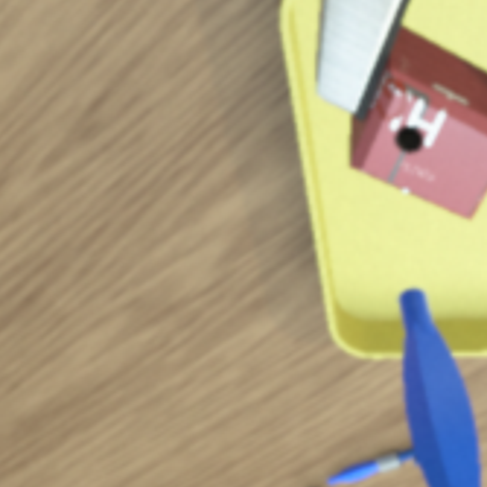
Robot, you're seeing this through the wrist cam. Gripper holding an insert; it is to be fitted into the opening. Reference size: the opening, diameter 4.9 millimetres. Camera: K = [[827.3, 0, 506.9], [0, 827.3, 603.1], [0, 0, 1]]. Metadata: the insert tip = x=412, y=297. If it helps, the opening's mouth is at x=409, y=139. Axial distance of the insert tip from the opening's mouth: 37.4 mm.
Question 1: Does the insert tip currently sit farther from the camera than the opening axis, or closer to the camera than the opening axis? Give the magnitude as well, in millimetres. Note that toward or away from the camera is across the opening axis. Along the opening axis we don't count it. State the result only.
0.2 mm closer
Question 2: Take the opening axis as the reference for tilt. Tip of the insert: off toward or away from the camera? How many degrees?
Toward, 6°
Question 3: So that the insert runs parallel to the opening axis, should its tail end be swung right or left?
Left
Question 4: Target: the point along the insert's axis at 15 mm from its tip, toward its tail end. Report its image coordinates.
x=431, y=380
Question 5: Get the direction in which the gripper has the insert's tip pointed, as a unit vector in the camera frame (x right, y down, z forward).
[-0.22, -0.91, 0.34]
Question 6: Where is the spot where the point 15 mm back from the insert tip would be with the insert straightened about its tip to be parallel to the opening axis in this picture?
x=413, y=374
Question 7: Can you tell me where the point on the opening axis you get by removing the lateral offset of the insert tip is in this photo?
x=413, y=298
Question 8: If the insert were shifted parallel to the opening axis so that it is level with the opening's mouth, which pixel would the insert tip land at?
x=408, y=138
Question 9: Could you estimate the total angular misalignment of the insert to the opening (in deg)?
11
